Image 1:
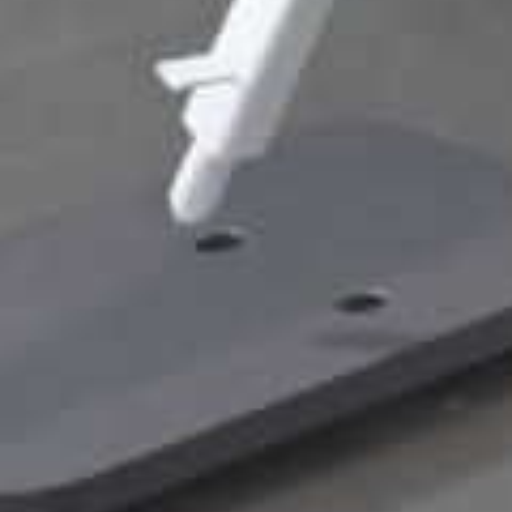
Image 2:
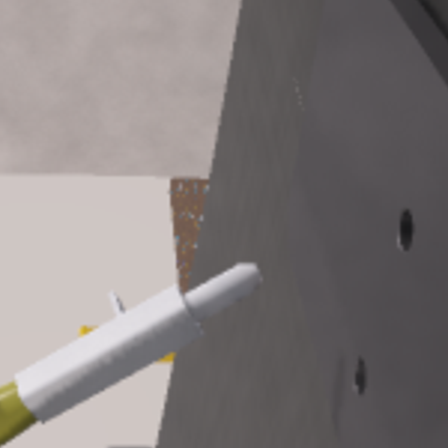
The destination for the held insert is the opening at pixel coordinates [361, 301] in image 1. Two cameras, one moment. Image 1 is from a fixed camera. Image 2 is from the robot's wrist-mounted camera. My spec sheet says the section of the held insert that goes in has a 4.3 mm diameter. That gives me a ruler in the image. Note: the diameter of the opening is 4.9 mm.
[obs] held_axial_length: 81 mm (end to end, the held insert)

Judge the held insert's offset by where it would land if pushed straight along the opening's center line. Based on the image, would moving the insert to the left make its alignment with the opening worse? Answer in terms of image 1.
Yes

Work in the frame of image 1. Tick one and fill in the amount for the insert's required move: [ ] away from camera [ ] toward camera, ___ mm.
Away from camera, 2.8 mm

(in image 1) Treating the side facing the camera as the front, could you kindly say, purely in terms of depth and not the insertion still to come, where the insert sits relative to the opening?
In front of it

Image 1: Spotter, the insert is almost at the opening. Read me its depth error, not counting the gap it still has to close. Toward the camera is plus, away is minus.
+2.8 mm

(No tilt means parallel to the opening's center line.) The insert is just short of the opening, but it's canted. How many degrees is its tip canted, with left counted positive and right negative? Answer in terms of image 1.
+25°

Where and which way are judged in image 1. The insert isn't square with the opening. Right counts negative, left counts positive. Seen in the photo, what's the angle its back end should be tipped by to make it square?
25°

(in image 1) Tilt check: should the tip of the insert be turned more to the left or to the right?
right

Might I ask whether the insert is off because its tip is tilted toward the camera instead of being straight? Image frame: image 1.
No
